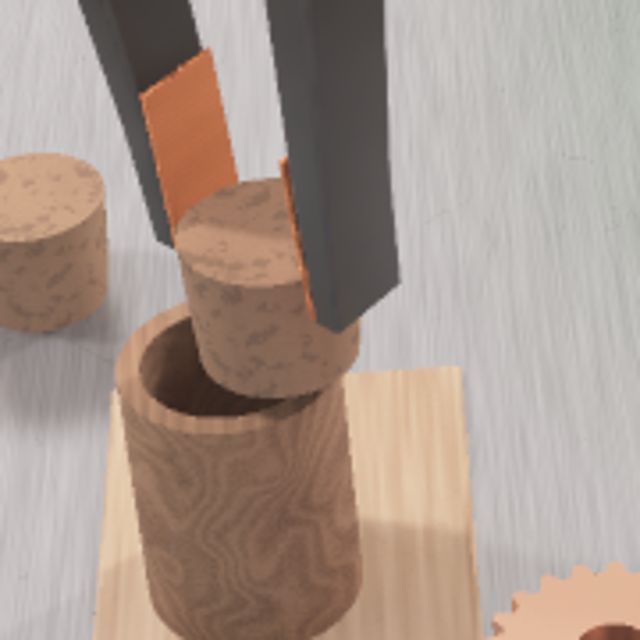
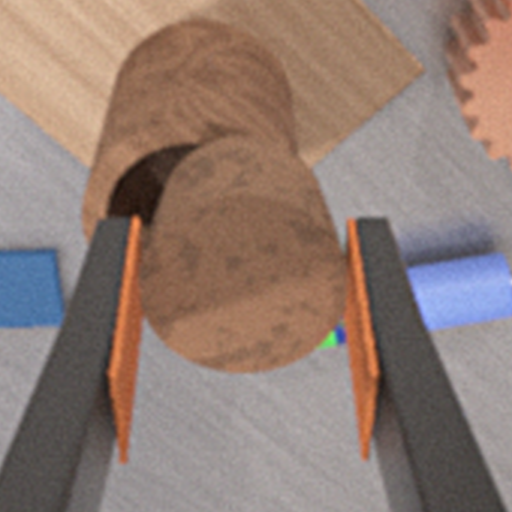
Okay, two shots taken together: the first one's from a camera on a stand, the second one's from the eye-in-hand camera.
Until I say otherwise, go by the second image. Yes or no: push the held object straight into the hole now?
No. Move the held object 0.79 cm left and 0.49 cm away from the camera. Then guide it straight in.
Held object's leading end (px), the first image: (280, 348)
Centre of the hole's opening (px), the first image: (227, 361)
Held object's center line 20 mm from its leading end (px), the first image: (270, 246)
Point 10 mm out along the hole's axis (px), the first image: (221, 312)
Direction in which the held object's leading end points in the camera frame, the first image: [0.10, 0.87, 0.48]
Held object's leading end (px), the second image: (243, 210)
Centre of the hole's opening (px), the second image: (193, 222)
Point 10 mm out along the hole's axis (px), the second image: (191, 255)
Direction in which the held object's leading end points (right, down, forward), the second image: [-0.03, -0.50, 0.86]
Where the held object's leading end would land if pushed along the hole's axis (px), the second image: (243, 198)
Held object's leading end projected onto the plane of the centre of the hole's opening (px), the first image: (282, 367)
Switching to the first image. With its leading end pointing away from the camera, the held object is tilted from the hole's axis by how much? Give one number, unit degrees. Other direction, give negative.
-1
